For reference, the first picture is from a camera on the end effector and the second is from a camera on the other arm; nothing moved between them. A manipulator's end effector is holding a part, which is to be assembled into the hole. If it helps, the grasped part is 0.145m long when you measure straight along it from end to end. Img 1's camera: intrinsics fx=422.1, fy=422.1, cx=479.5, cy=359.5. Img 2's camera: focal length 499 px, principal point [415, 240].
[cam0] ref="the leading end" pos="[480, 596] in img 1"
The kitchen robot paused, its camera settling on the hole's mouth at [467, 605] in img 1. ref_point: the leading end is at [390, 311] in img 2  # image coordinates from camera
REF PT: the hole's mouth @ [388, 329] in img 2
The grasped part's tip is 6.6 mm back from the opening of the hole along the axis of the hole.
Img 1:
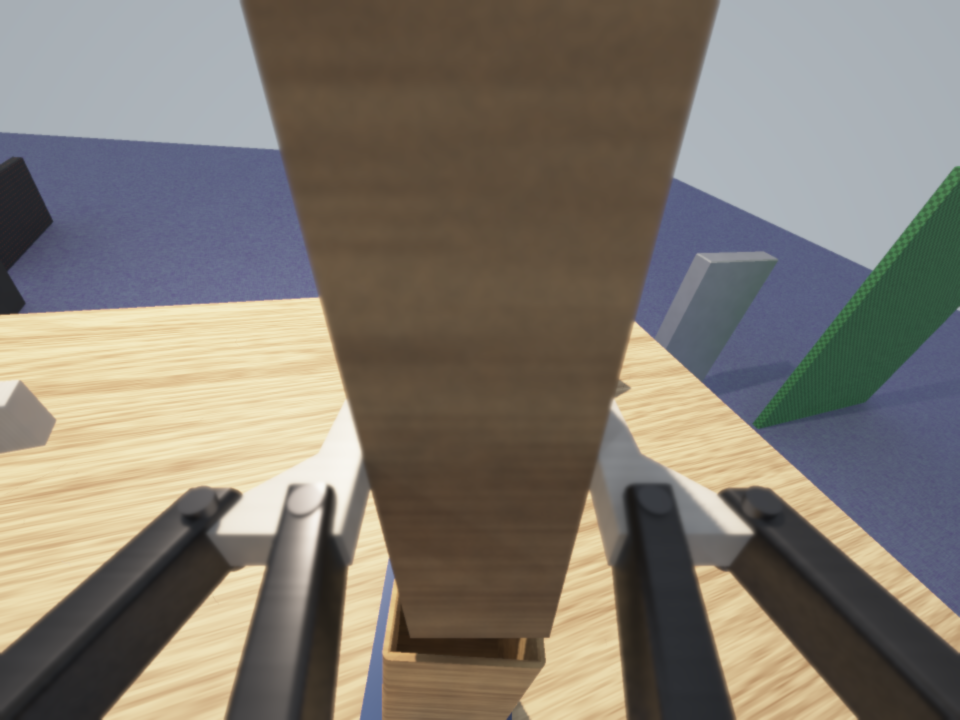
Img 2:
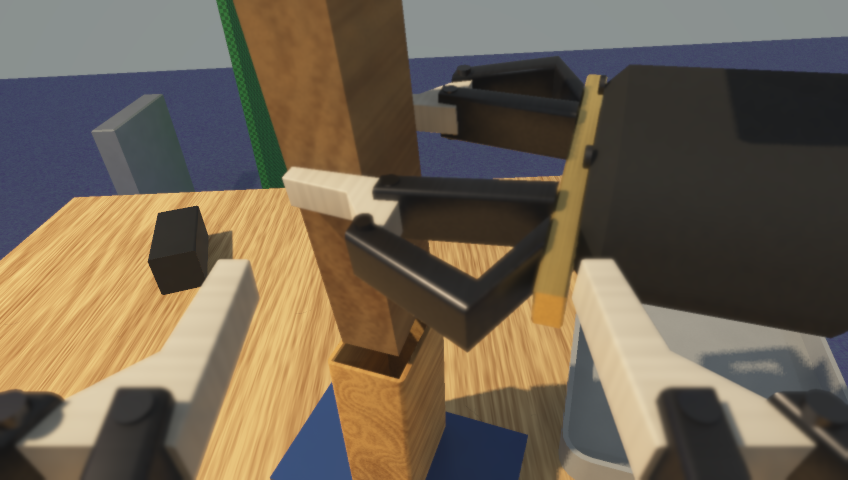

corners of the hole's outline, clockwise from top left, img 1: [404, 558], [530, 567], [538, 660], [390, 651]
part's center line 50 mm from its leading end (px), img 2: [369, 211]
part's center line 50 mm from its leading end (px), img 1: [480, 498]
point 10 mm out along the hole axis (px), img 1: [471, 591]
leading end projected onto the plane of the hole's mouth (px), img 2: [391, 324]
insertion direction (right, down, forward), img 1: [-0.15, 0.78, 0.61]
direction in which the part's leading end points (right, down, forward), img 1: [0.00, 0.79, 0.62]
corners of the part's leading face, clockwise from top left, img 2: [384, 275], [429, 283], [397, 354], [347, 342]

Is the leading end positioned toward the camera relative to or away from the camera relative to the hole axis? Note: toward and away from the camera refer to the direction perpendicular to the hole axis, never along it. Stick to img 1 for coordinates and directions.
away

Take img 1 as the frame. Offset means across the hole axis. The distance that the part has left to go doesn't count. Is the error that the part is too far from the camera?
Yes
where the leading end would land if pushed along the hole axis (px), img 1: [476, 606]

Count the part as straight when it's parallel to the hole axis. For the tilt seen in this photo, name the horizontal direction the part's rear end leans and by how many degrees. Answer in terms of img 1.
Left, 8°

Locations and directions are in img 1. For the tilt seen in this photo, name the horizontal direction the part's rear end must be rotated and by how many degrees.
Right, 8°
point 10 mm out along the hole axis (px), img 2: [386, 310]

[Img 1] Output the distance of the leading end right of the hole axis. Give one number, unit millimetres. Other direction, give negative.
+3

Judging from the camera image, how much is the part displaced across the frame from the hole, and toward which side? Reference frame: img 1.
3 mm toward the right
